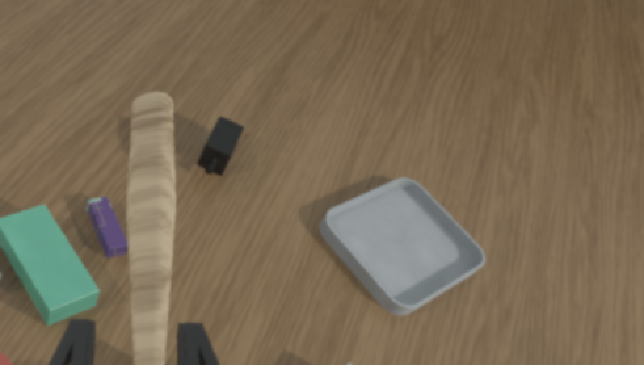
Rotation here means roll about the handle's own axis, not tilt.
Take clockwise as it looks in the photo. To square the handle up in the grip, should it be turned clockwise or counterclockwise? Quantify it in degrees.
clockwise, 18°

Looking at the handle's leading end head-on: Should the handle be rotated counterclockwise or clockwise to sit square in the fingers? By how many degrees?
counterclockwise, 18°

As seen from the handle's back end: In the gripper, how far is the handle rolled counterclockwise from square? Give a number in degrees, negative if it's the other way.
18
